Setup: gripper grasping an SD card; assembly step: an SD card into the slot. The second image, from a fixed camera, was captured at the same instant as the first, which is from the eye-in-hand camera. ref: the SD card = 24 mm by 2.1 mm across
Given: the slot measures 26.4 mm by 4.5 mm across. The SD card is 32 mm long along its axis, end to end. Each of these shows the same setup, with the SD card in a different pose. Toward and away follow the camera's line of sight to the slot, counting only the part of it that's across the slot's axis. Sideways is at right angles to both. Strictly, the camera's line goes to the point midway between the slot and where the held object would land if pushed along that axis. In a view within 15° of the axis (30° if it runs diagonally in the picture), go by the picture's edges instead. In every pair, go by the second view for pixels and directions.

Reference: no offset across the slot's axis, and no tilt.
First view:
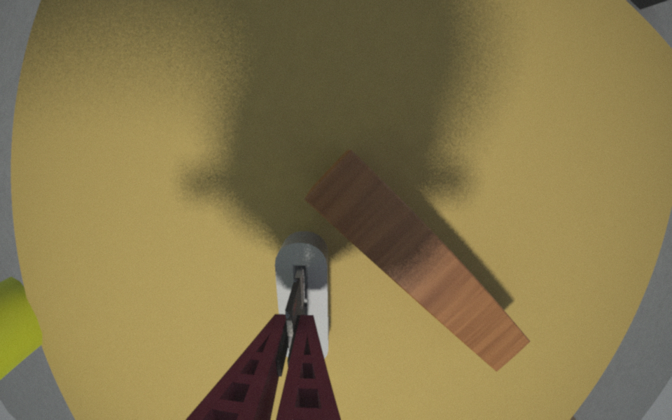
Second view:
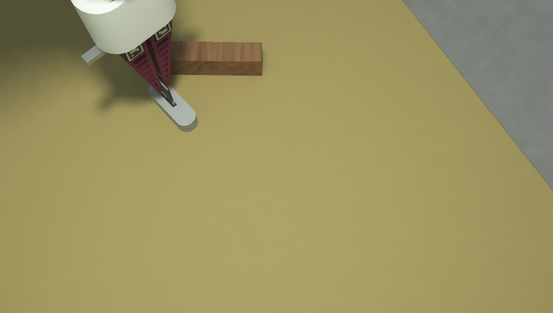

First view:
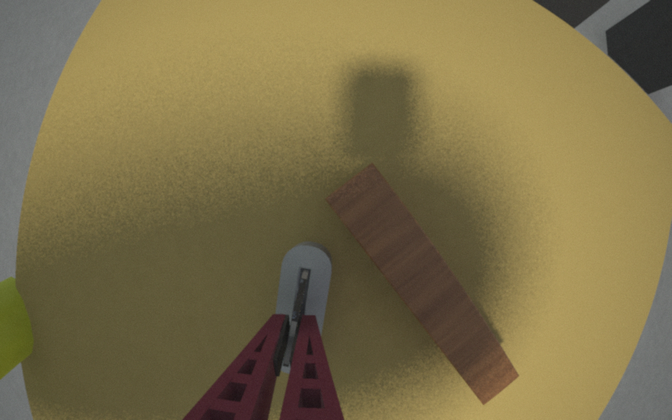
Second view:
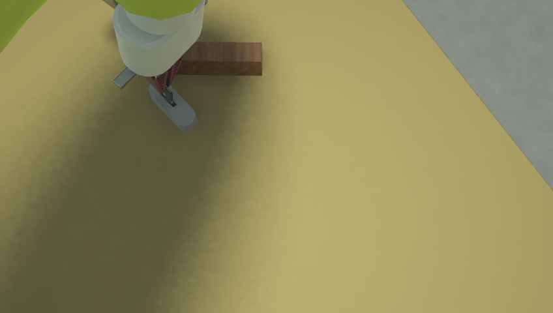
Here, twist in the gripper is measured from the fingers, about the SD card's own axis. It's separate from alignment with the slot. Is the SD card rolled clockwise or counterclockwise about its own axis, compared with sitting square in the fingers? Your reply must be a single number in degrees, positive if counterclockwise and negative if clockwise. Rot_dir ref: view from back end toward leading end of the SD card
-12.6
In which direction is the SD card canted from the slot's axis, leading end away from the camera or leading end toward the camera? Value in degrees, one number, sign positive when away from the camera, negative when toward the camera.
10.8
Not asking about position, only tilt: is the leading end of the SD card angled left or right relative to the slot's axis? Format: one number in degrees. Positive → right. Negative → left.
-6.1
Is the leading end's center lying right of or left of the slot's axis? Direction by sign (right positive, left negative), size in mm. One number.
-0.8
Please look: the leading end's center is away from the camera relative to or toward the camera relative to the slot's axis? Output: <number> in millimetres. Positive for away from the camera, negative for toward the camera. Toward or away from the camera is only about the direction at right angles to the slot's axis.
2.0
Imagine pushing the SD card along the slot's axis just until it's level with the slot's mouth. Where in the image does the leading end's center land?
x=165, y=95
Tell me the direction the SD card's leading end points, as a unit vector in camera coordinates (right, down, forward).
[-0.17, 0.21, 0.96]

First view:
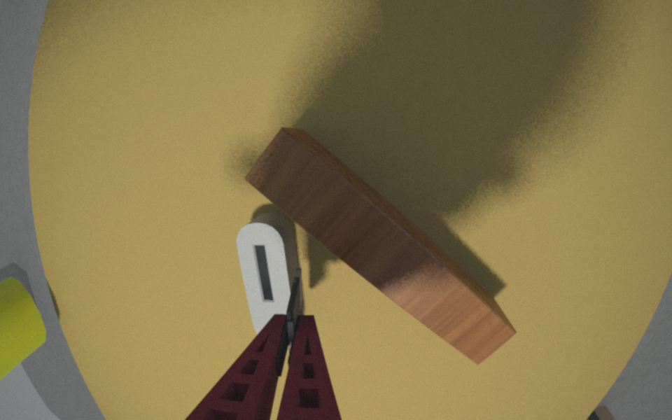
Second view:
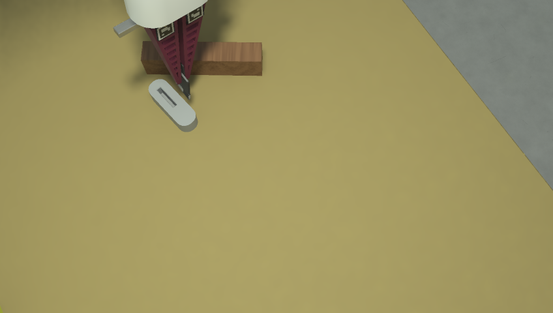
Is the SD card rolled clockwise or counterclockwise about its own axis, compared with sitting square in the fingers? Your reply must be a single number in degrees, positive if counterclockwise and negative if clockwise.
-1.6
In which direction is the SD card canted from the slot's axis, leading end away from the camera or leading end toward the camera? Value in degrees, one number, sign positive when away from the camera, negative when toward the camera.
-2.3
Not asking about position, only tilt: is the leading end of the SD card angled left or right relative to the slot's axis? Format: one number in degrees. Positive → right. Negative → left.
-7.6
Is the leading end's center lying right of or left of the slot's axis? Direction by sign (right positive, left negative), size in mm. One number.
17.4
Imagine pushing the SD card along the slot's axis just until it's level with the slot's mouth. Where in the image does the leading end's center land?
x=183, y=92
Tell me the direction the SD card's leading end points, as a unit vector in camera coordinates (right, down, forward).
[-0.10, 0.42, 0.90]

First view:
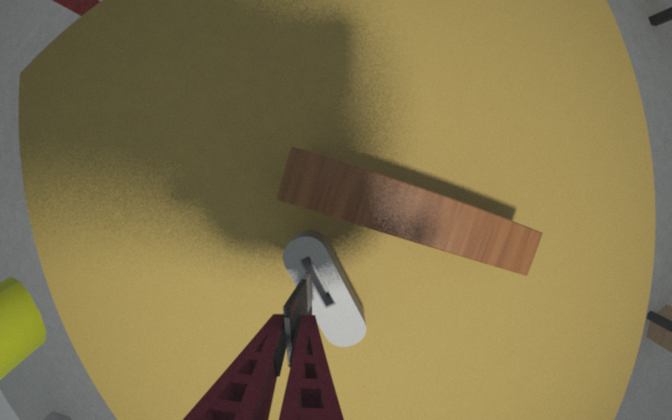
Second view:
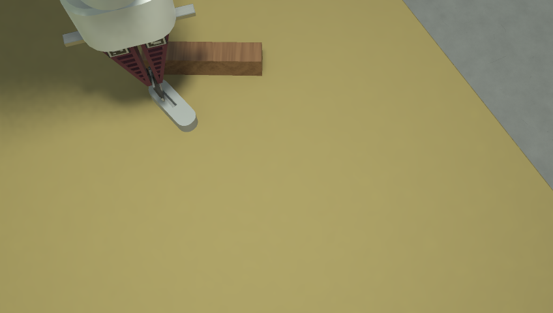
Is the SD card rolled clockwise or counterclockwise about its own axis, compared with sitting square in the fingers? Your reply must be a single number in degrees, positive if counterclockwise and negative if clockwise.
0.1
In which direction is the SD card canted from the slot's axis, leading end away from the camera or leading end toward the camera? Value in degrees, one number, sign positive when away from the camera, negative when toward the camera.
0.6
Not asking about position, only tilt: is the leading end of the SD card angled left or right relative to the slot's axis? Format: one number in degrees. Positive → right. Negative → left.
6.6
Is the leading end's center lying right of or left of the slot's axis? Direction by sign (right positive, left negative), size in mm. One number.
-2.3
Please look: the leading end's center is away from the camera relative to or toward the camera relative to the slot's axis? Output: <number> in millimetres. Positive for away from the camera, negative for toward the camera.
-0.6
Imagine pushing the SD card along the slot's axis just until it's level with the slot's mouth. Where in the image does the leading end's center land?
x=164, y=98
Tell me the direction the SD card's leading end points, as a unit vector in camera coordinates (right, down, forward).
[0.11, 0.29, 0.95]

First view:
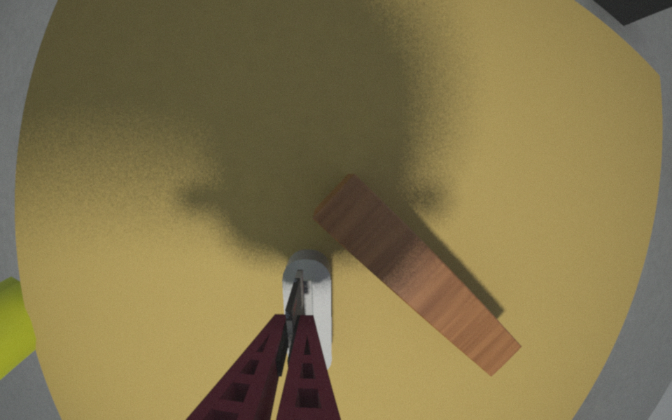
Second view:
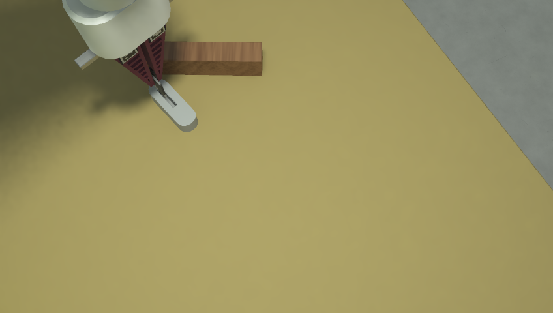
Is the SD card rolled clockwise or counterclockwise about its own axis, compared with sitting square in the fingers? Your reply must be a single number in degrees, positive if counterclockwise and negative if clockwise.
0.0
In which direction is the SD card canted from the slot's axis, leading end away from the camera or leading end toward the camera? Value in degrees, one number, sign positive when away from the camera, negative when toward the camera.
5.2
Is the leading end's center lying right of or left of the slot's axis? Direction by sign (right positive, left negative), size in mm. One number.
-4.4
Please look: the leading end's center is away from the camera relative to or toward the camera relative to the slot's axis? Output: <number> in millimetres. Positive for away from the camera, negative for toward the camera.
8.2
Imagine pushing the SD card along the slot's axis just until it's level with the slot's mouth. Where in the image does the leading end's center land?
x=159, y=91
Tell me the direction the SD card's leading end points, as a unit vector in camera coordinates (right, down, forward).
[-0.03, 0.26, 0.97]
